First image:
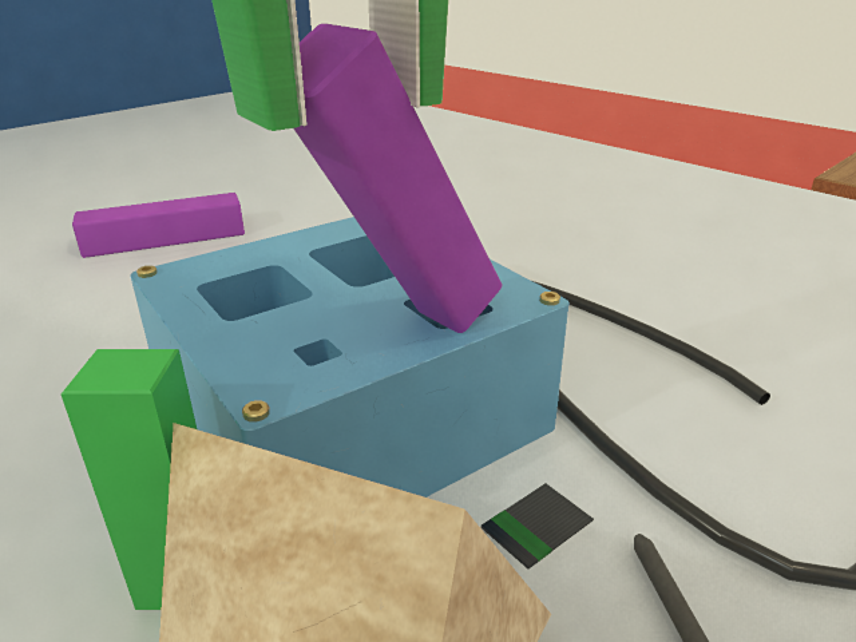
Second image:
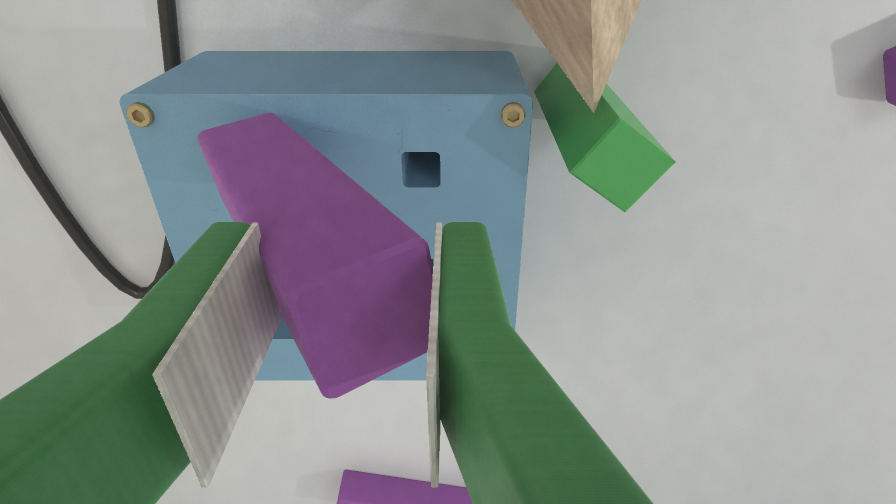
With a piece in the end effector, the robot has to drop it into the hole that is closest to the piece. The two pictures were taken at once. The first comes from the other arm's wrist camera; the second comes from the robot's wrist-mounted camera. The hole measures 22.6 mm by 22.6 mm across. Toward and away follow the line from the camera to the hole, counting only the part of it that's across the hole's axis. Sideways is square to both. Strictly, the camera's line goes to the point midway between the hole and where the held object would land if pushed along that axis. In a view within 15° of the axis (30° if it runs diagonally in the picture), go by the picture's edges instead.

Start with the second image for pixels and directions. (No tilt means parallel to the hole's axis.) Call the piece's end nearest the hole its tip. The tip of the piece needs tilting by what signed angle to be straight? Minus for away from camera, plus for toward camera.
+25°
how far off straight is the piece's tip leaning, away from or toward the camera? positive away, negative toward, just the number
+25°
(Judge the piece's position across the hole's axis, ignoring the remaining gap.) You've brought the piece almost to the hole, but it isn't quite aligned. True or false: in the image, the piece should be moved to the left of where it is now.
False
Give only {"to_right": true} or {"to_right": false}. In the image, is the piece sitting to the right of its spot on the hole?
{"to_right": false}
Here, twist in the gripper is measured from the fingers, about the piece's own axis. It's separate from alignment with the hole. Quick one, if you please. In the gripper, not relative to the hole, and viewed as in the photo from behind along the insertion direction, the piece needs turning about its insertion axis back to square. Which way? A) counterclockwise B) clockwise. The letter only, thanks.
B
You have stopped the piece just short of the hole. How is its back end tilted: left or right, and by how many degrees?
Right, 19°
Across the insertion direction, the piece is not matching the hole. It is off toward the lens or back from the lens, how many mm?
Toward the lens, 4 mm.
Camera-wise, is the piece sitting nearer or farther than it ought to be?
nearer
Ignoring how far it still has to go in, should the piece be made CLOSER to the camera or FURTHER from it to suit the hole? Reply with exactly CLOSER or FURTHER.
FURTHER
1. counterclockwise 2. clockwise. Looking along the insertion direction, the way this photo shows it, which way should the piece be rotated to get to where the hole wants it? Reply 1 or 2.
2
